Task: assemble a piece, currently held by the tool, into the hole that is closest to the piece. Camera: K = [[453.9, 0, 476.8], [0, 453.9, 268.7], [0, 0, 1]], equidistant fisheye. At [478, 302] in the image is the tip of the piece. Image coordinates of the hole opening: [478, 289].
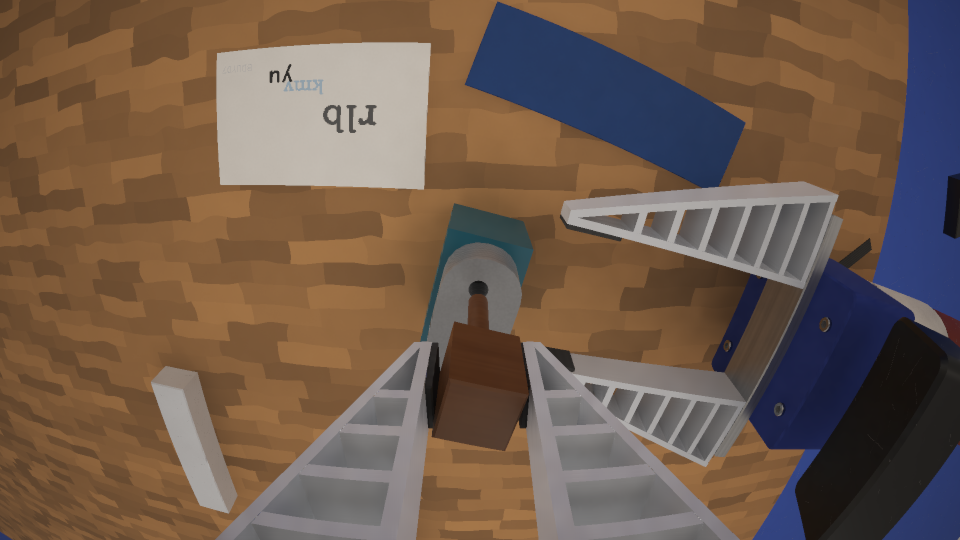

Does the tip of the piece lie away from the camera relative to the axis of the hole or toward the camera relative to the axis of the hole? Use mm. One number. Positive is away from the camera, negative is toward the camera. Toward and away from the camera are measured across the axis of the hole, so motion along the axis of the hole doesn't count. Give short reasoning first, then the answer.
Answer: Tip at [478, 302], hole at [478, 289]
Gap along the axis ≈ 5.2 mm
Pushed straight in, it lands at [478, 294]
Its miss has a component of 4.8 px away from the camera
Scale that way ≈ 3.15 px/mm
Offset = 4.8 / 3.15 = 1.5 mm
Final answer: 1.5
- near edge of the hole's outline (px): [478, 280]
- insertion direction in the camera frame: [0.00, -0.37, 0.93]
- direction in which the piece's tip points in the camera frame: [0.00, -0.37, 0.93]
